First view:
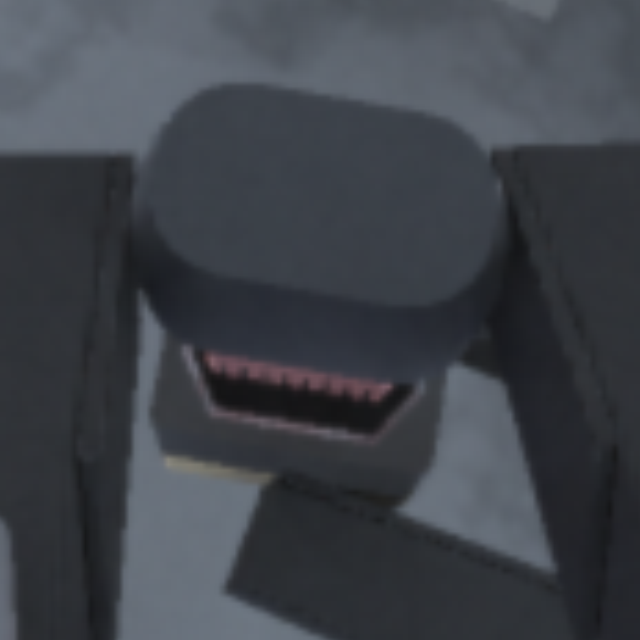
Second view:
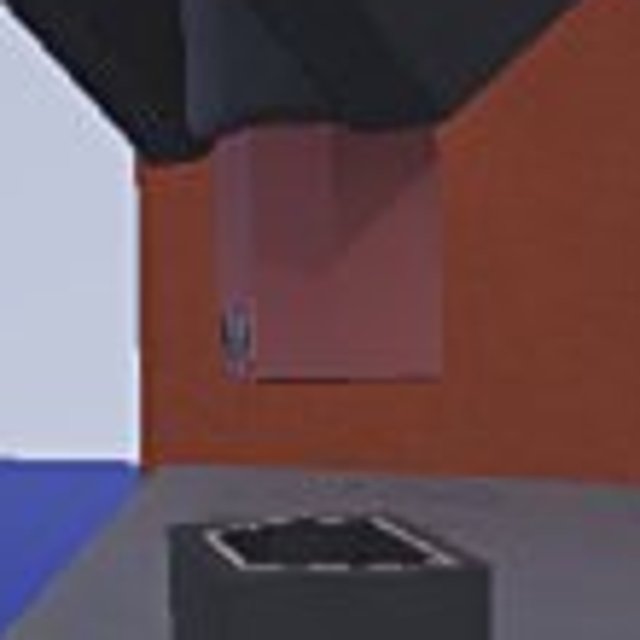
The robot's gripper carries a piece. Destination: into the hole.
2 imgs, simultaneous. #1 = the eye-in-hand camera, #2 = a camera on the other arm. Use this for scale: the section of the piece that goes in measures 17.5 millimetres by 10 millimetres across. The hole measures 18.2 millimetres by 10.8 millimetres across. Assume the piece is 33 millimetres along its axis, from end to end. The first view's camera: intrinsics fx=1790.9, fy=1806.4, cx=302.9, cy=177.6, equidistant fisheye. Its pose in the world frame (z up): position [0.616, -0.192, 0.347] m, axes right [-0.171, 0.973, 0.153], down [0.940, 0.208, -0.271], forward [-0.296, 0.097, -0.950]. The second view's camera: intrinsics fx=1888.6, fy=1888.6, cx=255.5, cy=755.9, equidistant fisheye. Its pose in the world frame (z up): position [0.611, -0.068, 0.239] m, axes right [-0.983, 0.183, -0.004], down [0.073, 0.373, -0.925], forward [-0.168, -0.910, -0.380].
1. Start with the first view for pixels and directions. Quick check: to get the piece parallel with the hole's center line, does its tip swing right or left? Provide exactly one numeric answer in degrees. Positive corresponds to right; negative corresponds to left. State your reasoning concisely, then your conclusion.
Tip at (306, 320)
30 mm back along its center line: (322, 207)
If it were straight, that would be at (322, 207)
The difference has a component of 0.1 px left
At about 17.28 px/mm, that's 0.1 / 17.28 = 0.0 mm
Its tail end leans asin(0.0 / 30) = 0° that way
Final answer: 0
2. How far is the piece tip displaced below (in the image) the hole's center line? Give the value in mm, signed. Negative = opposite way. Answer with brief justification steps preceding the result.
Tip at (306, 320), hole at (305, 357)
Gap along the axis ≈ 10.2 mm
Pushed straight in, it lands at (302, 348)
Its miss has a component of 8.3 px toward the top of the picture
Scale that way ≈ 12.42 px/mm
Offset = 8.3 / 12.42 = 0.7 mm
Final answer: -0.7
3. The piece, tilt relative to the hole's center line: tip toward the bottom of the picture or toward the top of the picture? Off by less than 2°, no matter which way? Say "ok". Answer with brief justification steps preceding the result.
Tip at (306, 320)
30 mm back along its center line: (322, 207)
If it were straight, that would be at (322, 207)
The difference has a component of 0.7 px toward the bottom of the picture
At about 16.75 px/mm, that's 0.7 / 16.75 = 0.0 mm
Its tail end leans asin(0.0 / 30) = 0° that way
Final answer: ok
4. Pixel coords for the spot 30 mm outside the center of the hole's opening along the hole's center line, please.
(320, 262)
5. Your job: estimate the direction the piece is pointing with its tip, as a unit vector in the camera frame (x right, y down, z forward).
[-0.03, 0.29, 0.96]
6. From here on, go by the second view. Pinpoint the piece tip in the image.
(321, 373)
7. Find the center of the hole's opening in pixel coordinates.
(316, 543)
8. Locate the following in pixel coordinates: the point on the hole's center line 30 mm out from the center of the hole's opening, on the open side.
(303, 41)
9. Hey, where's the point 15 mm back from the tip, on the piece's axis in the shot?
(314, 121)
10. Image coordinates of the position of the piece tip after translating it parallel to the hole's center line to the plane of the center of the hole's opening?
(325, 542)
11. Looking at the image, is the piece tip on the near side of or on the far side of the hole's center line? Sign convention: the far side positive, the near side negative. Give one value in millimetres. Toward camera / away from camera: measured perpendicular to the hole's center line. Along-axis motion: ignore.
0.5
